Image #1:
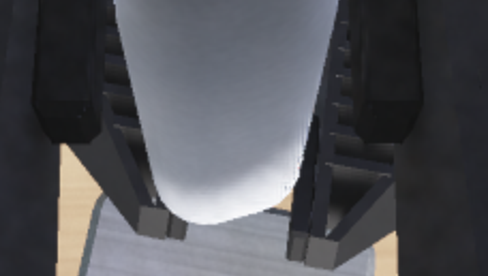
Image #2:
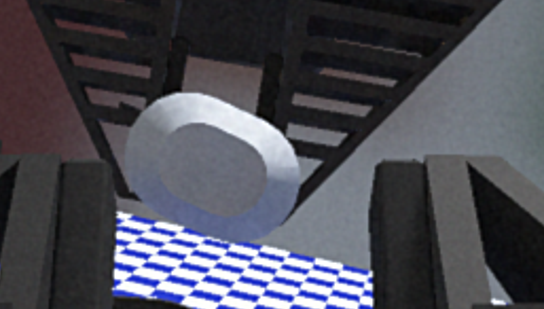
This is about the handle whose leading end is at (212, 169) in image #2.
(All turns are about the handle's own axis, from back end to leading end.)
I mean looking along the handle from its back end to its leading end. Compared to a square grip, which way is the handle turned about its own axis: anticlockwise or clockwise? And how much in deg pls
15° anticlockwise
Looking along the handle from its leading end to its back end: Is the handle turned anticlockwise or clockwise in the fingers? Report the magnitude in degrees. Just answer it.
15° clockwise
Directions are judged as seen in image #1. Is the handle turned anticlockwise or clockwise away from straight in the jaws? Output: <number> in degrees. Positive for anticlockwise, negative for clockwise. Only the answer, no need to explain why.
15
